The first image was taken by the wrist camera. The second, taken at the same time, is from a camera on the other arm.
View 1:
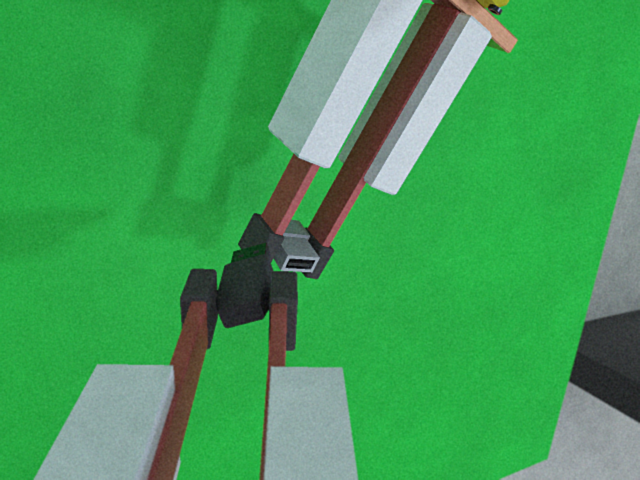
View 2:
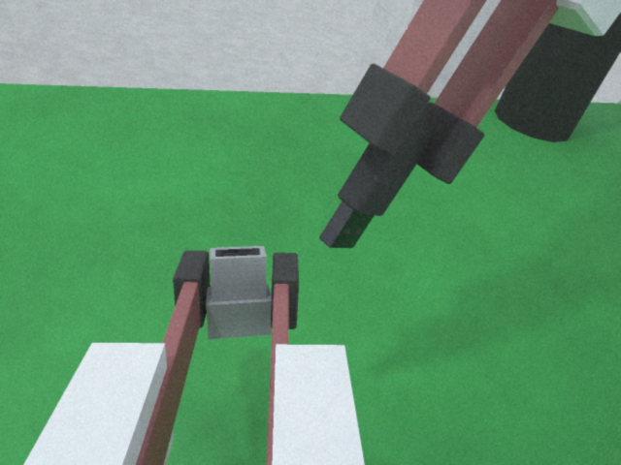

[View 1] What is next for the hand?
Swing the grasped USB drive's tail end 15.4 degrees to the right and 23.4 degrees further from the camera, pivoting on its leading end. Roll it 37.9 degrees clockwise, as seen from its tail end. Shift the grasped USB drive 13 mm to the right and 23 mm further from the camera. Then slide it straight in.
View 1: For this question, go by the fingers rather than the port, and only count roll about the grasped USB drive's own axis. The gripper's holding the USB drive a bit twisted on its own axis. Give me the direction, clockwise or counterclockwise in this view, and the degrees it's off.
Counterclockwise, 18.7°
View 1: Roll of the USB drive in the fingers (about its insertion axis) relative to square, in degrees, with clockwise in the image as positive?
-18.7°
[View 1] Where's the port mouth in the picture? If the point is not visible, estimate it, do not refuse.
(300, 264)
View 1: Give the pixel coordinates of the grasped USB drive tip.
(252, 252)
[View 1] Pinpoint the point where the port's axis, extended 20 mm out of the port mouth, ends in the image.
(323, 298)
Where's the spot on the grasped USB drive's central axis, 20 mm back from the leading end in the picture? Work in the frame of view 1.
(247, 281)
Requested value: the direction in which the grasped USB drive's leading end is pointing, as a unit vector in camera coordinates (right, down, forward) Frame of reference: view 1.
[-0.06, -0.42, 0.91]
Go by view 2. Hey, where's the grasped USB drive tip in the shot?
(336, 243)
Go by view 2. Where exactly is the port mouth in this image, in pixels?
(237, 252)
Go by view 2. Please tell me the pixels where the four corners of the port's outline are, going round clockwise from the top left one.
(215, 249), (259, 247), (261, 254), (215, 256)
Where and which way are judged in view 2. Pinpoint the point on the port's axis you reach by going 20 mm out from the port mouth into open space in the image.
(236, 181)
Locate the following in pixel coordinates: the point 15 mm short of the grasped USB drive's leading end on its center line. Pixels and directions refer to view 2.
(366, 197)
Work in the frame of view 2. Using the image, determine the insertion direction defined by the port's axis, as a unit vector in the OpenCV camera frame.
[-0.04, 0.93, 0.36]
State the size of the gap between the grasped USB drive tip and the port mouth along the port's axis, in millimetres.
5 mm
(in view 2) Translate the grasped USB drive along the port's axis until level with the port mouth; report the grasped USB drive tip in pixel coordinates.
(335, 258)
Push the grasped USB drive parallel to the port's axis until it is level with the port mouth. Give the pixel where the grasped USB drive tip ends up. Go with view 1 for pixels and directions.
(247, 244)
